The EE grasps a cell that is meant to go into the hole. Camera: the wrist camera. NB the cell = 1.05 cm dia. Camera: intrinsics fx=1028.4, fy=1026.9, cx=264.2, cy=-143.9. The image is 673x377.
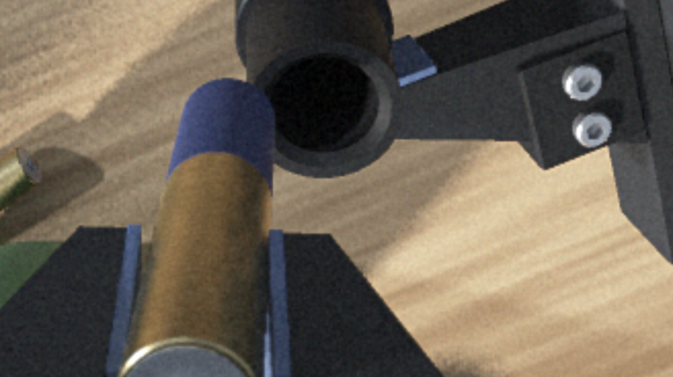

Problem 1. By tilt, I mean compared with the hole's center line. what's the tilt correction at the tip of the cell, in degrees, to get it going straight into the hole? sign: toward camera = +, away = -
+7°
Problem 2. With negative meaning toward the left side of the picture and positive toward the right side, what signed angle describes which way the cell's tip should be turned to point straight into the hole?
-3°
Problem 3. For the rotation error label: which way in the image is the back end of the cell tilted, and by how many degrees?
Left, 3°
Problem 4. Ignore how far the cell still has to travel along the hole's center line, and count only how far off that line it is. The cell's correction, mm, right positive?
11 mm
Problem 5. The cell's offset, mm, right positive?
-11 mm
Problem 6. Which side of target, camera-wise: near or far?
Near.
